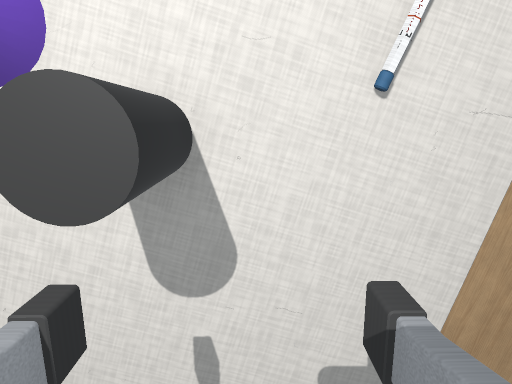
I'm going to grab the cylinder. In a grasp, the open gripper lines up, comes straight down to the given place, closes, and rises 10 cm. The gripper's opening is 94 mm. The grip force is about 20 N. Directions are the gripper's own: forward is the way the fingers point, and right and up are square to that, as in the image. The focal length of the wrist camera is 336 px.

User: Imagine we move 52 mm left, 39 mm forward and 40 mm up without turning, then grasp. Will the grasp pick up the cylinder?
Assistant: Yes

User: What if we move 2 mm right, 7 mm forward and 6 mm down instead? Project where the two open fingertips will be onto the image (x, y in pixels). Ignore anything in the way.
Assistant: (100, 322) and (362, 319)

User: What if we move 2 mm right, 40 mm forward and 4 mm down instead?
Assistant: (133, 275) and (340, 273)

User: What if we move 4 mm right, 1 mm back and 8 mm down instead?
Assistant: (96, 339) and (374, 336)

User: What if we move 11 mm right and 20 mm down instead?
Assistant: (123, 369) and (393, 366)

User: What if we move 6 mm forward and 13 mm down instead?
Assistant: (96, 340) and (356, 337)

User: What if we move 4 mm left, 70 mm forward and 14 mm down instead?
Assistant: (143, 267) and (314, 265)

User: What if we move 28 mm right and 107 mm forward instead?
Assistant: (208, 222) and (353, 220)
